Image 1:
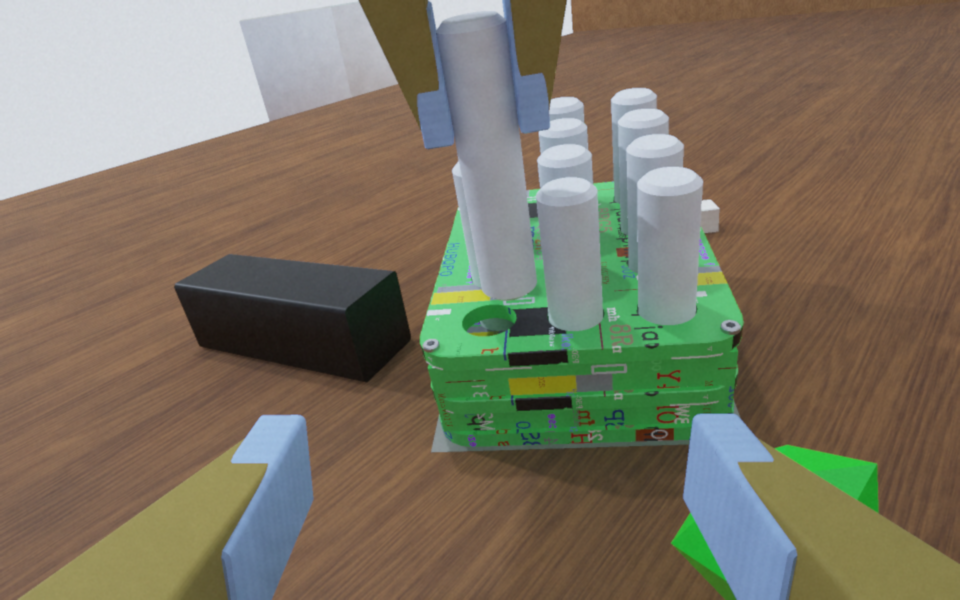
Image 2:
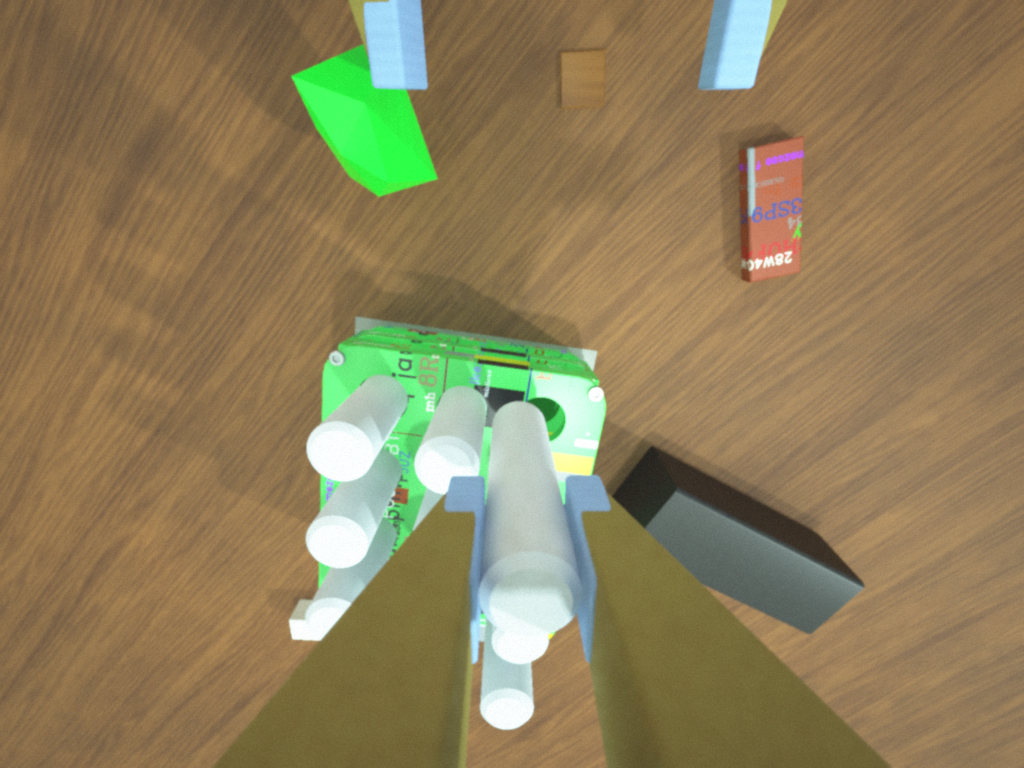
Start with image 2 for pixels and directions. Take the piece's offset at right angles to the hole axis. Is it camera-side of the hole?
Yes.

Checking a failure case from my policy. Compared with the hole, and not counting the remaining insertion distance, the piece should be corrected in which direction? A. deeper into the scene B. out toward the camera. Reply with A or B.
A

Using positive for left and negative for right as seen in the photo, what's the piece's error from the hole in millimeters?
+8.2 mm

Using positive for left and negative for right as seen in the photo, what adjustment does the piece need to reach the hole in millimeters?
-8.2 mm
